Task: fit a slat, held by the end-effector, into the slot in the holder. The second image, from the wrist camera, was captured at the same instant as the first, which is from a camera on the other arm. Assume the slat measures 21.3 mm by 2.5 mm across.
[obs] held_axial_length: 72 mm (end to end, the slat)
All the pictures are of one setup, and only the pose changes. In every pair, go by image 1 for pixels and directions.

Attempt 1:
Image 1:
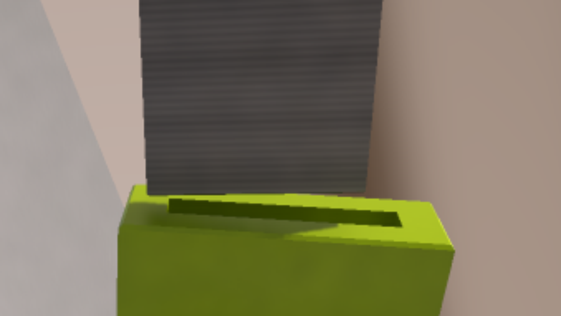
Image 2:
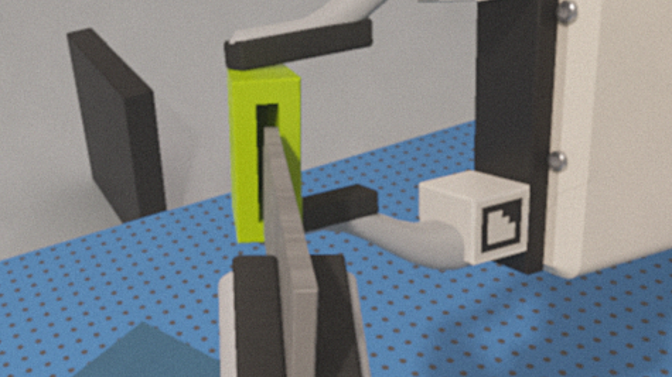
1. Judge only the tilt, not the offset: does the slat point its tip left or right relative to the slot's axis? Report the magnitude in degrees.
5° right

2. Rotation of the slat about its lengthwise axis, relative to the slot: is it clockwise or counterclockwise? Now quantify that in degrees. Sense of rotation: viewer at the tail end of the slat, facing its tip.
1° clockwise

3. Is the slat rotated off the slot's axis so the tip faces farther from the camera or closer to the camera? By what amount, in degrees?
2° closer

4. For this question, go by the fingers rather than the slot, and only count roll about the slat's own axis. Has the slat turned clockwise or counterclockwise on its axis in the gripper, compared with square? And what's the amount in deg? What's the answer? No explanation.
1° counterclockwise
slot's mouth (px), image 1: [282, 212]

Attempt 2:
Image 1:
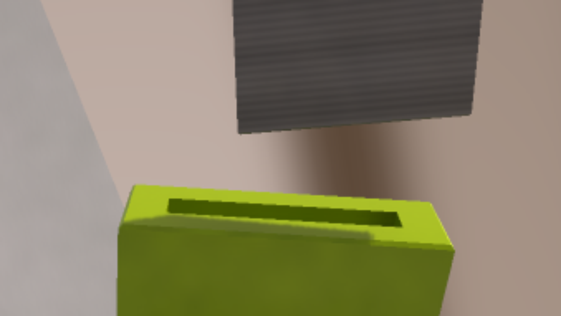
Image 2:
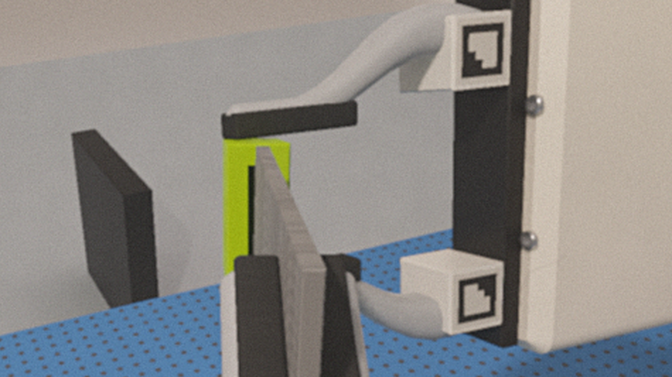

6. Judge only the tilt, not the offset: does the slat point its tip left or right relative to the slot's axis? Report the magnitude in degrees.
8° right

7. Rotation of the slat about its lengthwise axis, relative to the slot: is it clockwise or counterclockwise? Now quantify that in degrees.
0°

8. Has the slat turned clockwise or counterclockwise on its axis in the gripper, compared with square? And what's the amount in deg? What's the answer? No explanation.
0°
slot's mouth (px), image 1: [282, 212]

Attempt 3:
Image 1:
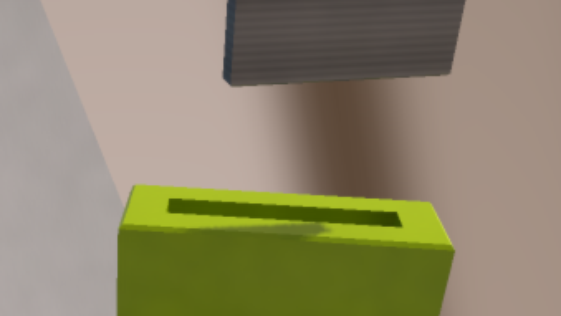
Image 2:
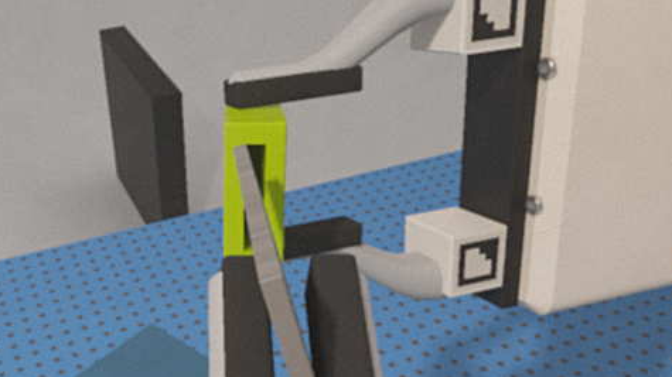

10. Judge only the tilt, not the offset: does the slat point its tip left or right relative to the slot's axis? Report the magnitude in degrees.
1° right

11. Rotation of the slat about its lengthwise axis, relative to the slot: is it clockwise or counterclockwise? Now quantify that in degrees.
18° counterclockwise

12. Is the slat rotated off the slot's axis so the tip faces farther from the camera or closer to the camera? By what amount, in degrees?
3° farther

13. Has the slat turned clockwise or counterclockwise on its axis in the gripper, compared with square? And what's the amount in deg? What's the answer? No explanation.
18° counterclockwise
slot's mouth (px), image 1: [282, 212]

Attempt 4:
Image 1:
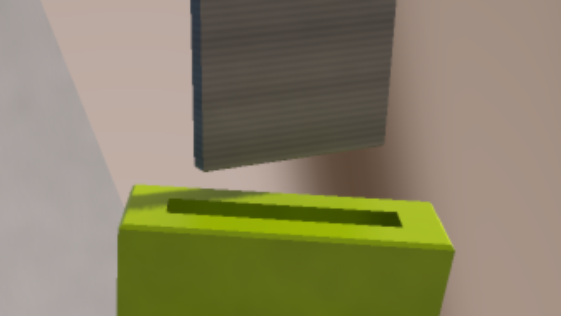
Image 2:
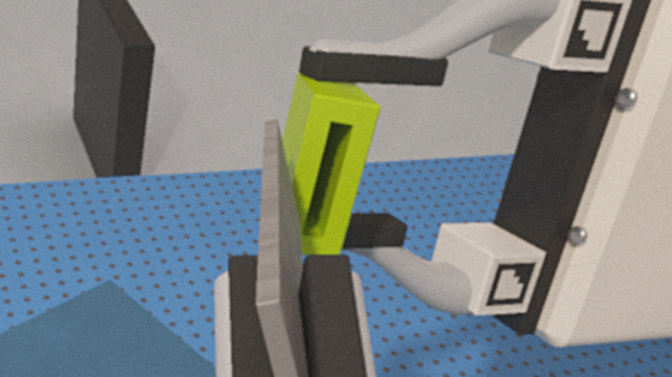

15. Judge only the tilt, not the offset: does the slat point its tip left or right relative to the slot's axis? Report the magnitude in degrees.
6° right

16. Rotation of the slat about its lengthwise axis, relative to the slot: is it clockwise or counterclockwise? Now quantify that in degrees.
25° counterclockwise

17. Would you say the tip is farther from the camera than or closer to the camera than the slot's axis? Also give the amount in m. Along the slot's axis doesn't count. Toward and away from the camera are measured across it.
0.009 m farther

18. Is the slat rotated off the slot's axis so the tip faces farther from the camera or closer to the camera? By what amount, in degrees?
2° closer

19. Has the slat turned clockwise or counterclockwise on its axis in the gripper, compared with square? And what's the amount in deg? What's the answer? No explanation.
14° counterclockwise
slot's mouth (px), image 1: [282, 212]
